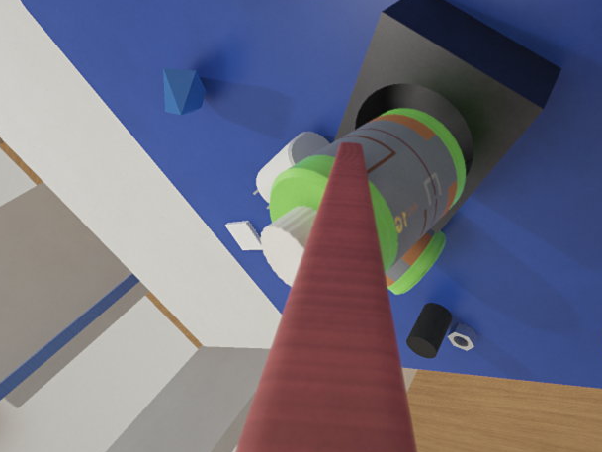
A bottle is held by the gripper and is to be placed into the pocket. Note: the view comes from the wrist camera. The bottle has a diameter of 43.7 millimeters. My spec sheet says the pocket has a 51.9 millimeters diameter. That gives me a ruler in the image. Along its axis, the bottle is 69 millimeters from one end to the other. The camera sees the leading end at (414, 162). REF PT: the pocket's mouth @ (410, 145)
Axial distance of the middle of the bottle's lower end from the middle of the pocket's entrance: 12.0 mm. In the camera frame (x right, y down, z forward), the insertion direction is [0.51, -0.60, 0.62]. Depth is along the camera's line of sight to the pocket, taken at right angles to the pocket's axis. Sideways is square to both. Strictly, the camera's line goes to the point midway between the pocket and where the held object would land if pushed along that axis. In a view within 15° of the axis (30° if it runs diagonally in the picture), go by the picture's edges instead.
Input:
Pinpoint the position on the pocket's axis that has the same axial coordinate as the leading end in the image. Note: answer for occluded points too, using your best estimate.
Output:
(397, 160)
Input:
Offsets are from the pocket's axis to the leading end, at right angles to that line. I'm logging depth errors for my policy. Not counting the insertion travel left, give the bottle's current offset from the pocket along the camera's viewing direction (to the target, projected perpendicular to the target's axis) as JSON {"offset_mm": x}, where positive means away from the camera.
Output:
{"offset_mm": -4.0}
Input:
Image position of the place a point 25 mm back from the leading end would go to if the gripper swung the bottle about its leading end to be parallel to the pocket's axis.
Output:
(385, 199)
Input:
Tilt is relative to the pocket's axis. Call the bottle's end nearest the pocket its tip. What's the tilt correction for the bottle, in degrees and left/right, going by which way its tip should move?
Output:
10° left
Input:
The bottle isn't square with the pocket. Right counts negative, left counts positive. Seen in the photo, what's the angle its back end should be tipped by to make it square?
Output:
-10°
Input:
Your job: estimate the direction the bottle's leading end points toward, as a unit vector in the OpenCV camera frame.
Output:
[0.63, -0.48, 0.61]
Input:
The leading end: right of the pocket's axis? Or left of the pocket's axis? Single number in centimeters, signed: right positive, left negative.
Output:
0.55
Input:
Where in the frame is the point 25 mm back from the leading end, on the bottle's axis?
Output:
(376, 191)
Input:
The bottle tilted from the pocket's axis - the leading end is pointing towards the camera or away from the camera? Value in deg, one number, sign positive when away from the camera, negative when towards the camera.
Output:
0
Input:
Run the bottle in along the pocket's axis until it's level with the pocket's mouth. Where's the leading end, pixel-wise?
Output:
(425, 147)
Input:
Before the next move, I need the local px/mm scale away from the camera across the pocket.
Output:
2.0
